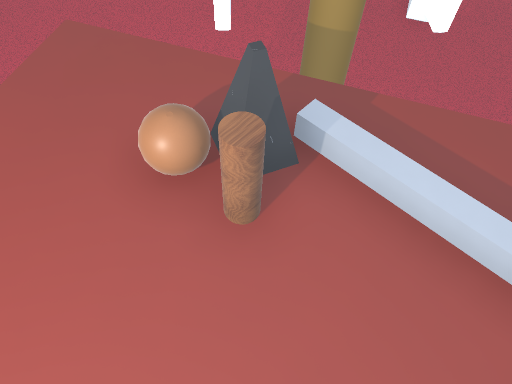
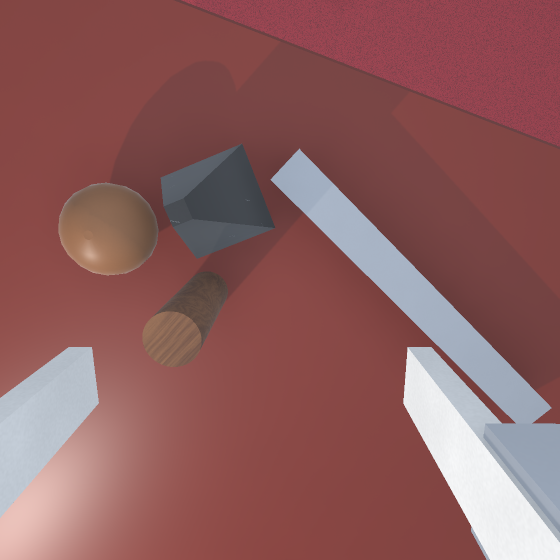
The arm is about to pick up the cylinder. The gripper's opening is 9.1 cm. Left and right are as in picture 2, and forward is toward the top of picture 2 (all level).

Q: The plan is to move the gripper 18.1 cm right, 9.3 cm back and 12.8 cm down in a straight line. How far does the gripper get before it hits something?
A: All the way
